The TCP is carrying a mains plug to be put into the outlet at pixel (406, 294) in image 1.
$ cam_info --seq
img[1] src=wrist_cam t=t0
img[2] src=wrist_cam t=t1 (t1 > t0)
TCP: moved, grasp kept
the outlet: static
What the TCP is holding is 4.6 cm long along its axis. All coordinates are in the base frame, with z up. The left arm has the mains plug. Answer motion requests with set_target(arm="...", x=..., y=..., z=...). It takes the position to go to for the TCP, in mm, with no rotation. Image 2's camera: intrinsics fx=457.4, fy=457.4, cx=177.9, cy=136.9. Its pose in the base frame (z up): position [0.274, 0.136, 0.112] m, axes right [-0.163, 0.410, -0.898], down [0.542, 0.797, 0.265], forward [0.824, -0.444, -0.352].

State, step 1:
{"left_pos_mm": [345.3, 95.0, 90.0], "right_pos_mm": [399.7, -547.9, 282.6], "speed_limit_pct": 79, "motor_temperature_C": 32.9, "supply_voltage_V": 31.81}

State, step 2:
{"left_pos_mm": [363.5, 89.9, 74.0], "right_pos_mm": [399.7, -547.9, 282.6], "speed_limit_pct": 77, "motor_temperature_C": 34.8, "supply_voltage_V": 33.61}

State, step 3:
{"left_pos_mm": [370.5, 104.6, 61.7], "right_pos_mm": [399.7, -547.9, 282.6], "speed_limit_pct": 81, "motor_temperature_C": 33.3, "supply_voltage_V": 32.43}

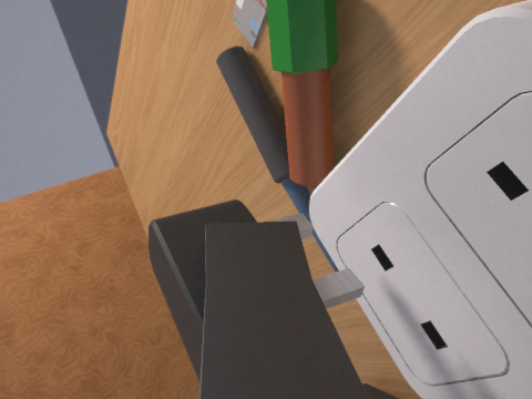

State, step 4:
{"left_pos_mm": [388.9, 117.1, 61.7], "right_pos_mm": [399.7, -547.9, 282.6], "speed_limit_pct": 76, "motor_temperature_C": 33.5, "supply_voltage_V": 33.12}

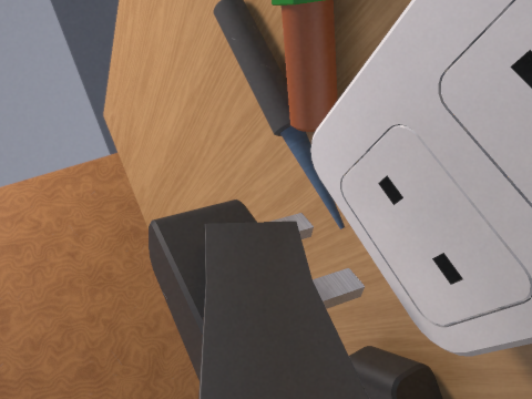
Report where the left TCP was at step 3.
[370.5, 104.6, 61.7]
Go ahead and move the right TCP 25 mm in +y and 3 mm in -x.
set_target(arm="right", x=396.7, y=-522.9, z=282.6)
